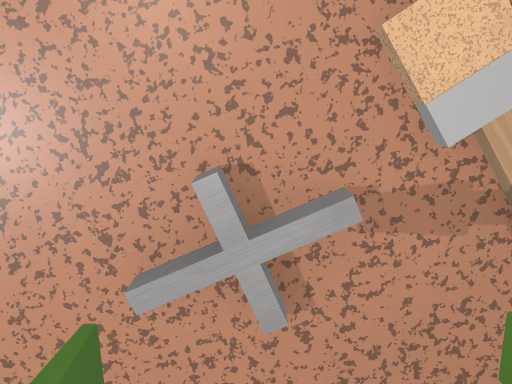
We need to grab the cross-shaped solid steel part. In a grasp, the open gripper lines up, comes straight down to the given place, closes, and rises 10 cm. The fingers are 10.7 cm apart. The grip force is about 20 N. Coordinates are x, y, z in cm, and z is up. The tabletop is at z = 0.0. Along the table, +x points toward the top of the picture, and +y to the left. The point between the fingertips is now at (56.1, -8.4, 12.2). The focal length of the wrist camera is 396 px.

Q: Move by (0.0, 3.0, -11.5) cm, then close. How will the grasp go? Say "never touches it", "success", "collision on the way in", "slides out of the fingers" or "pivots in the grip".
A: collision on the way in

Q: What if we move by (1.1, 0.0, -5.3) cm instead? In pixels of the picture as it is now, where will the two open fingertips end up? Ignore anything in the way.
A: (147, 249) and (421, 242)
